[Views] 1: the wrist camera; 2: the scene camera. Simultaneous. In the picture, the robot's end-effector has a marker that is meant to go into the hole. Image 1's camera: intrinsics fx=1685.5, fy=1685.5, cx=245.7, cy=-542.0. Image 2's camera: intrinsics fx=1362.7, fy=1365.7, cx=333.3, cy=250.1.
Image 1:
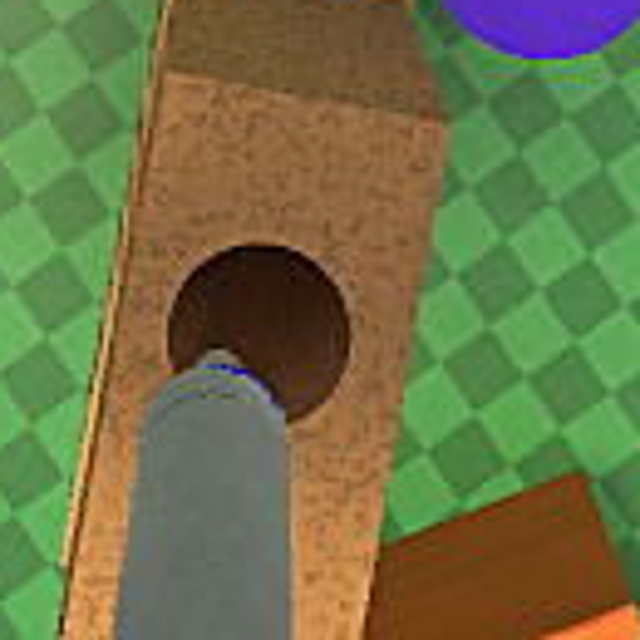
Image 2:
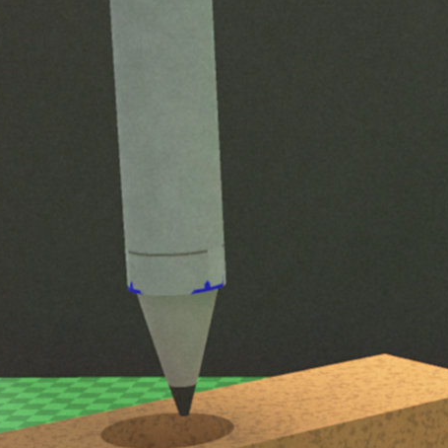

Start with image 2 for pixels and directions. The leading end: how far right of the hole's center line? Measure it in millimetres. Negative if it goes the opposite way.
+3
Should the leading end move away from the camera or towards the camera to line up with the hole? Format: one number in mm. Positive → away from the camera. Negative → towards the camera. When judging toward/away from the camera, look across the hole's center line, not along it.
+3
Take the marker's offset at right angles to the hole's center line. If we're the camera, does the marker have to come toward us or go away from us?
away from us
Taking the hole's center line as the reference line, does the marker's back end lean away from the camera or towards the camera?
Towards
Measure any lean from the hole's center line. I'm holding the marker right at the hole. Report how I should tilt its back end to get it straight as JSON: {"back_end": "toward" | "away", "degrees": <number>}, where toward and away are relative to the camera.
{"back_end": "away", "degrees": 2}
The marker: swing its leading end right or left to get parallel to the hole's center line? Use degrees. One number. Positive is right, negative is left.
0
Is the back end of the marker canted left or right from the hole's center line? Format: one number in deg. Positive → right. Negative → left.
0
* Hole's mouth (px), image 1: [258, 336]
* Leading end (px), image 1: [220, 348]
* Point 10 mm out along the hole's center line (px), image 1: [260, 381]
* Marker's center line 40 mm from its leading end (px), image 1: [207, 555]
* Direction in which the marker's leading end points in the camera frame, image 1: [0.01, 0.07, 1.00]
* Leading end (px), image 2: [184, 415]
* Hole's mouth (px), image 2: [167, 430]
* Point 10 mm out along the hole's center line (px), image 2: [164, 367]
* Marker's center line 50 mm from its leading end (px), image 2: [166, 88]
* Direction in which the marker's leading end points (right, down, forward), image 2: [0.03, 0.98, 0.18]
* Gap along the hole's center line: 3 mm
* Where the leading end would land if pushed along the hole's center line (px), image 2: [185, 434]
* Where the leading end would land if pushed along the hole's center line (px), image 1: [220, 335]
